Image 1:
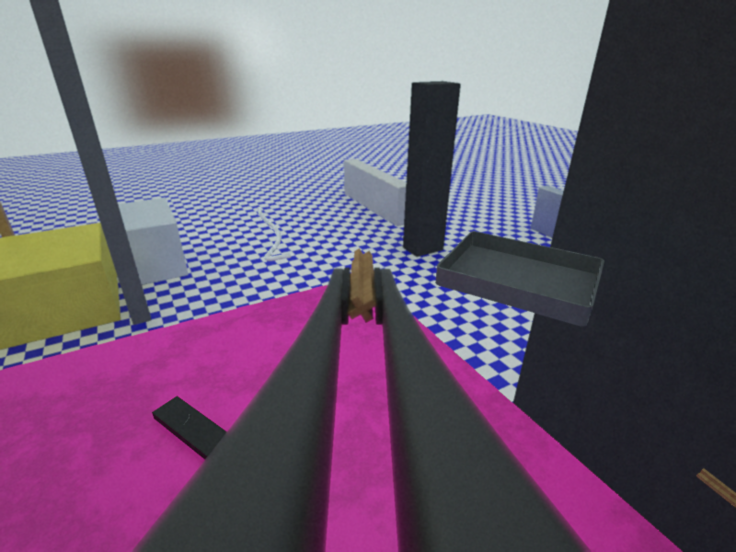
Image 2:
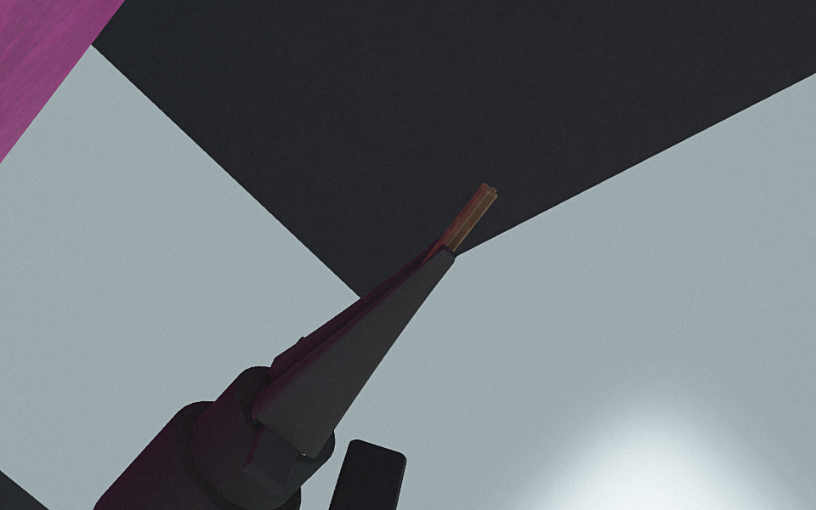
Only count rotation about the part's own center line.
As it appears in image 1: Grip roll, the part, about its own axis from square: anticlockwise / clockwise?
anticlockwise

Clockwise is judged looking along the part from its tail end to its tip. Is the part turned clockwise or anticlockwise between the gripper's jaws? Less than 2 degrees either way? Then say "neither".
anticlockwise

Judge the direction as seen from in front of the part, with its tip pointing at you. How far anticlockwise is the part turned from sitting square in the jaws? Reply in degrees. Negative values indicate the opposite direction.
-31.4
